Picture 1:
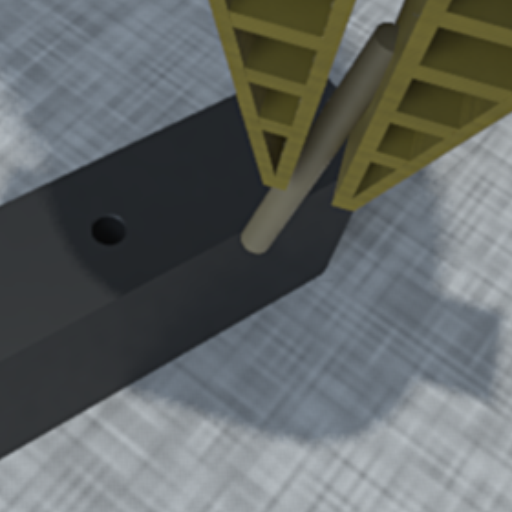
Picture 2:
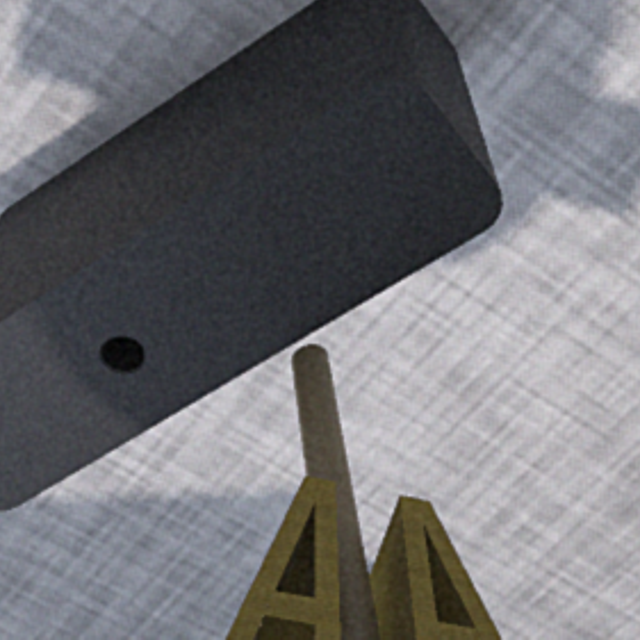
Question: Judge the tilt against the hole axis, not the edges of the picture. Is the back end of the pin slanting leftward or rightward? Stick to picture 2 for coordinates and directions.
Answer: It slants rightward.
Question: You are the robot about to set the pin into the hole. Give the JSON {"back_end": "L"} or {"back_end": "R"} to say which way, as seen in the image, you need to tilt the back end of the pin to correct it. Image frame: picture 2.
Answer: {"back_end": "L"}
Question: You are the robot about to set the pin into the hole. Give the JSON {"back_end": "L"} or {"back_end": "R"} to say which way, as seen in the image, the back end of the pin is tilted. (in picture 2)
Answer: {"back_end": "R"}
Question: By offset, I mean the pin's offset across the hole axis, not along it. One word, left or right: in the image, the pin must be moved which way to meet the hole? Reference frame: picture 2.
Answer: left
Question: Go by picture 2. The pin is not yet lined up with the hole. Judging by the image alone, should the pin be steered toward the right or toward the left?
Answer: Toward the left
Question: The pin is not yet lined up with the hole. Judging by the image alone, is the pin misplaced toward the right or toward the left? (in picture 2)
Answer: Toward the right
